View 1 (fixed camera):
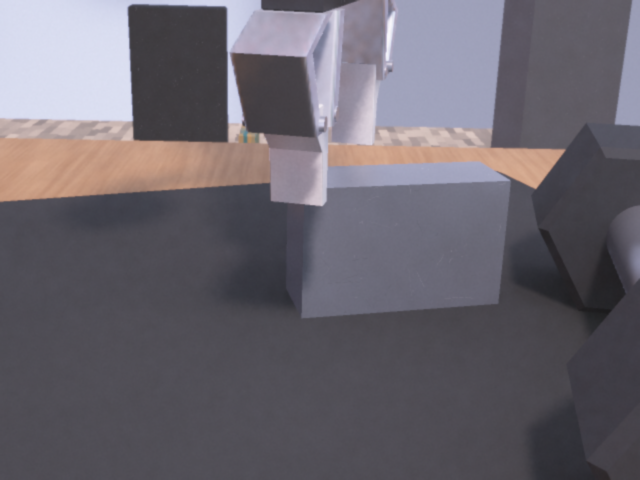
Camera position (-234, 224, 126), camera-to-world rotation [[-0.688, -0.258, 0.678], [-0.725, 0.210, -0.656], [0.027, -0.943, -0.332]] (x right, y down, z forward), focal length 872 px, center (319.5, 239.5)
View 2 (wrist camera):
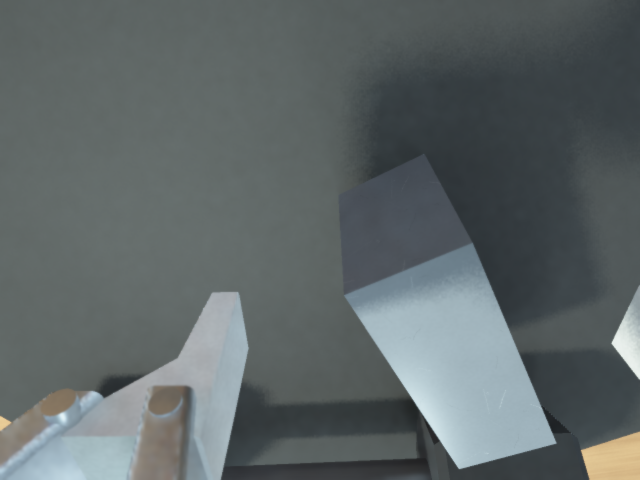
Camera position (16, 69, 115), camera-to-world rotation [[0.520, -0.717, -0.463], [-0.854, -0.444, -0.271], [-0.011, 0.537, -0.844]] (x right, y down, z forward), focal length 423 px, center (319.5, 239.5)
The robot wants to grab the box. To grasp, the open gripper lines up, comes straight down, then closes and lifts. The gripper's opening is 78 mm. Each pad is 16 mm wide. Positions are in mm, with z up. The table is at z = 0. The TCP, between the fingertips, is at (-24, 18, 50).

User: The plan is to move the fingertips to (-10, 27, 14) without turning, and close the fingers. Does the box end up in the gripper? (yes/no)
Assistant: no
